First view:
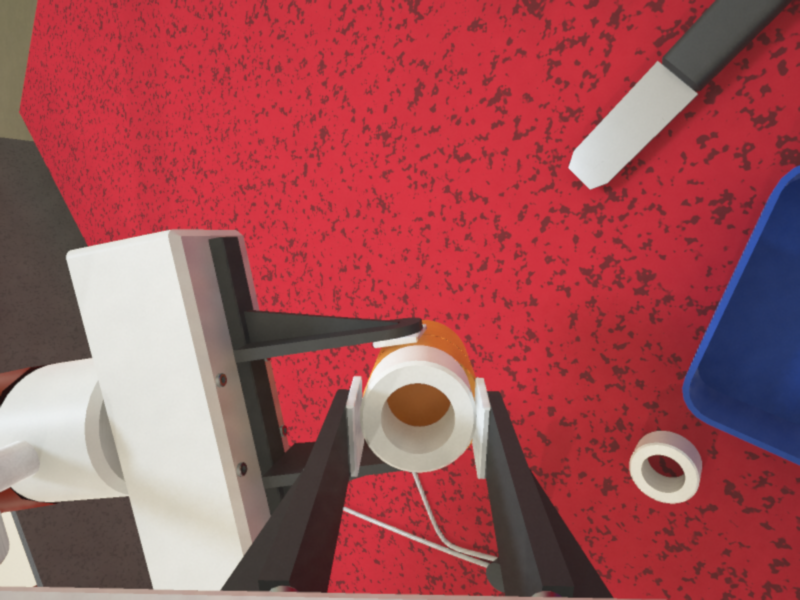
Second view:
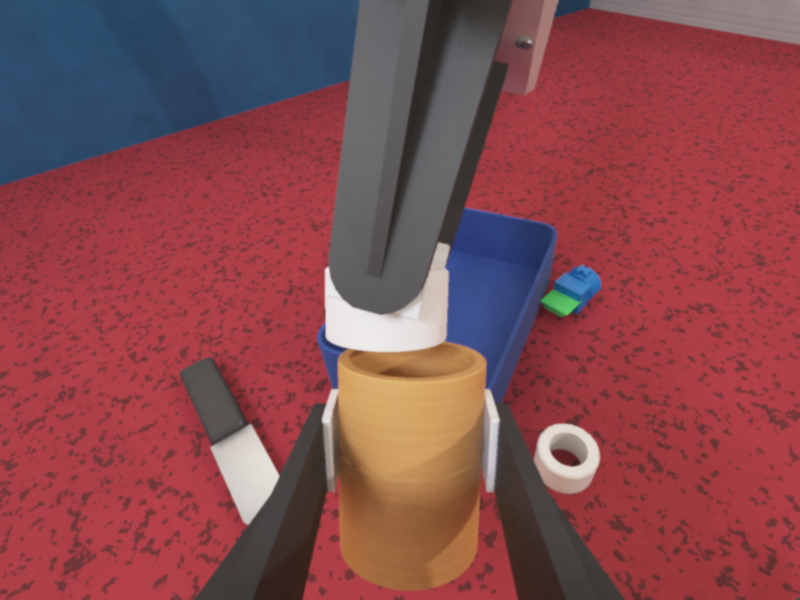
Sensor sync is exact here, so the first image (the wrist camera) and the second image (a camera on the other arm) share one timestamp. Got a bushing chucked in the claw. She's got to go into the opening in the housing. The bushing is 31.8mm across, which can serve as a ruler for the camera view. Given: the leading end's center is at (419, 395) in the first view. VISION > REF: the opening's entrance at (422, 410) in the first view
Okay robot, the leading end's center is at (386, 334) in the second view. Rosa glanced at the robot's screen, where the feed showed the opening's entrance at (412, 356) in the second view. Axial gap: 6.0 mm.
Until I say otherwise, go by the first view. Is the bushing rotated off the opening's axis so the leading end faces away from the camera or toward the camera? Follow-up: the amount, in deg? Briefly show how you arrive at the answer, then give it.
If it were straight, the bushing would be seen about 19° from end-on
It's seen about 20° from end-on
Its rear end leans 20 - 19 = 1° away from the camera, so its leading end points toward the camera
=> 1° toward

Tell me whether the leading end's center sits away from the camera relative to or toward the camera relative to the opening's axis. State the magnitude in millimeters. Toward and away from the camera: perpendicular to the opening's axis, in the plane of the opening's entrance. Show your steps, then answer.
The first view: leading end at (419, 395), opening at (422, 410)
The second view: leading end at (386, 334), opening at (412, 356)
Let g be the gap along the axis, d the offset away from the first view's camera, and s the offset to the right in the first view
s ≈ -1.2 mm
In the first view it looks -4.3 mm out along the axis: 0.36 g + 0.93 d + 0.01 s = -4.3
In the second view it looks 5.8 mm out along the axis: 0.96 g - 0.06 d + 0.28 s = 5.8
Solving: g = 6.0 mm, d = -6.9 mm
=> 6.9 mm toward
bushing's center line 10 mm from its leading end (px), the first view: (418, 407)
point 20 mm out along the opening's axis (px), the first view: (421, 436)
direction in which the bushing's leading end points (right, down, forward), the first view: [0.03, -0.15, 0.99]
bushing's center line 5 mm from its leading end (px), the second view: (386, 316)
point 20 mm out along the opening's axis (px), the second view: (413, 283)
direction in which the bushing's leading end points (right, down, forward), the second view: [-0.02, 0.98, 0.18]
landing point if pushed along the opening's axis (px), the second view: (386, 356)
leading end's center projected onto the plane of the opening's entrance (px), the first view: (419, 389)

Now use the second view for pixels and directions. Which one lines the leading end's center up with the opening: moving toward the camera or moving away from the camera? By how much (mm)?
0.4 mm toward
